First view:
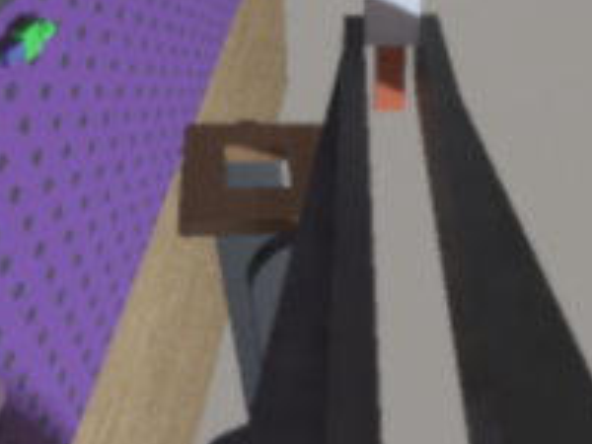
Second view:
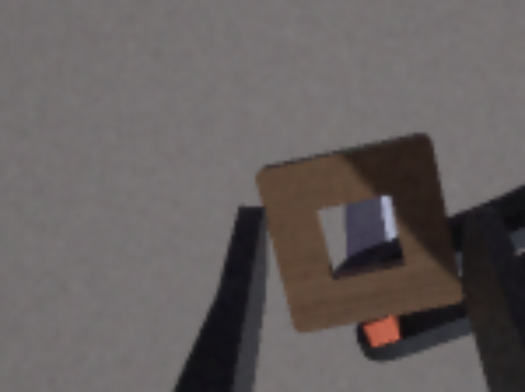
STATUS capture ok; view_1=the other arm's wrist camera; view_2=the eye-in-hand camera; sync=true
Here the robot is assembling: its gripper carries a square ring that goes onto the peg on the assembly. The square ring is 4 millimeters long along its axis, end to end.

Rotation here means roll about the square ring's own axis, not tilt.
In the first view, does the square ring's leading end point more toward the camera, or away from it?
toward
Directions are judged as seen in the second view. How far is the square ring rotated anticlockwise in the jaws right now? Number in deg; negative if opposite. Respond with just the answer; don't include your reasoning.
14
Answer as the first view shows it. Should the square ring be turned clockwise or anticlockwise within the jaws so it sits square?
anticlockwise
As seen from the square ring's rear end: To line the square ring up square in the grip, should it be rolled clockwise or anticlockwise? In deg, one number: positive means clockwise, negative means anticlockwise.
14
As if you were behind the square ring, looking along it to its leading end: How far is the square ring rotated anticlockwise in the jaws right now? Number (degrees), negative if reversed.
14
